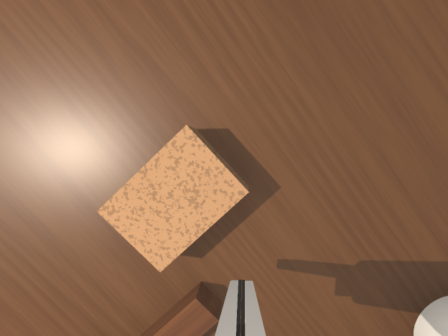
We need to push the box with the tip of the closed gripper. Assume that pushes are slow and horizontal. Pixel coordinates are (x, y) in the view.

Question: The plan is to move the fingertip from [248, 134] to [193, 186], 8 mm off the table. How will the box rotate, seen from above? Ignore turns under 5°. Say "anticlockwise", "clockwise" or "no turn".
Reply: no turn
